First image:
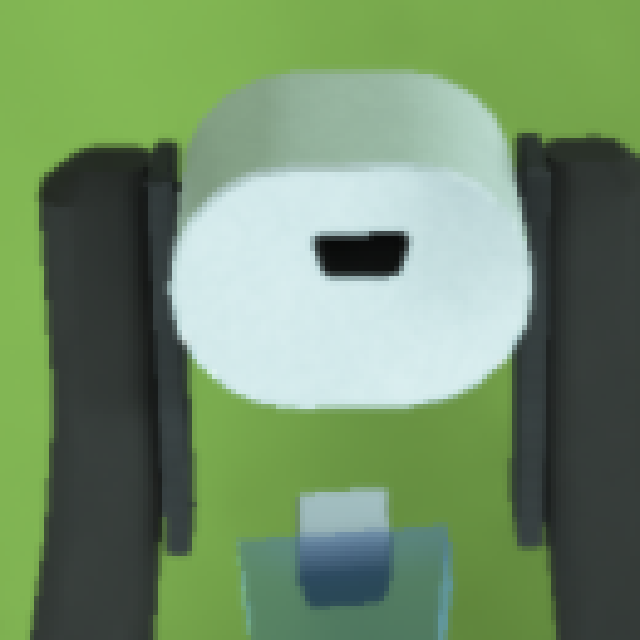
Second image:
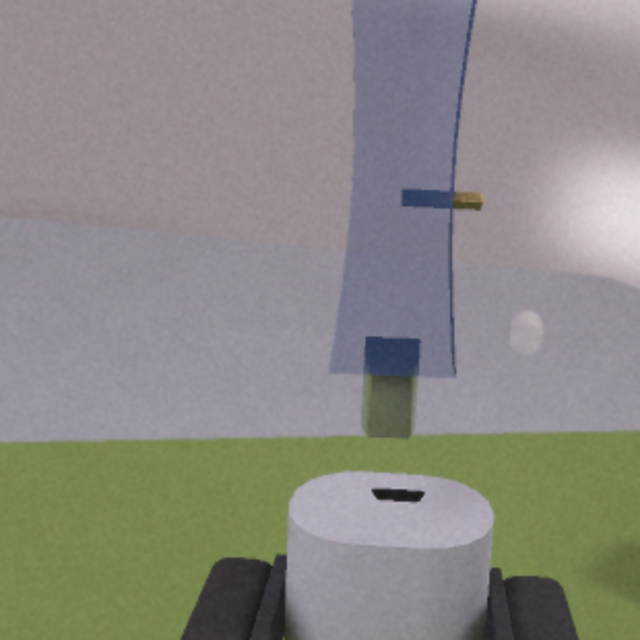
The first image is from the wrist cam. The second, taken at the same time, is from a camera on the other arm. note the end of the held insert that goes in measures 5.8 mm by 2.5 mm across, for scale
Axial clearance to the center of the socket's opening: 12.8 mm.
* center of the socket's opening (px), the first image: (361,255)
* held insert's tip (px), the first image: (343,507)
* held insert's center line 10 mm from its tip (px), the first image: (345,587)
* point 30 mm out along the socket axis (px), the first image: (371,468)
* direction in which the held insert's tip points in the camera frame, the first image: [-0.01, -0.48, 0.88]
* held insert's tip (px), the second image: (388,433)
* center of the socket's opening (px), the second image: (398,495)
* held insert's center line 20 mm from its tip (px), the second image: (398,246)
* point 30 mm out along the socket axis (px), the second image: (412,251)
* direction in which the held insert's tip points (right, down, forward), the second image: [-0.06, 0.98, 0.19]
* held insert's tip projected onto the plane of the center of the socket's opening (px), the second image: (381,545)
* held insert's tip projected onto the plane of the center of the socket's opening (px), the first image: (341,417)

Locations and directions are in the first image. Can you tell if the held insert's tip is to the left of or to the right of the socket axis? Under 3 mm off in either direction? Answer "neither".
neither

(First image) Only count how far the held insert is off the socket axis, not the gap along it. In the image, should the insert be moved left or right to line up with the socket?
Right

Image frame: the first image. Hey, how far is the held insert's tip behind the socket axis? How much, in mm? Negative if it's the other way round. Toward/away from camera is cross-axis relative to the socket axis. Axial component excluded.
12

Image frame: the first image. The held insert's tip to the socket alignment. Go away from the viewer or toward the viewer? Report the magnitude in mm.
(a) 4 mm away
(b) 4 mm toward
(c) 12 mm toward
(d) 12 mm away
c
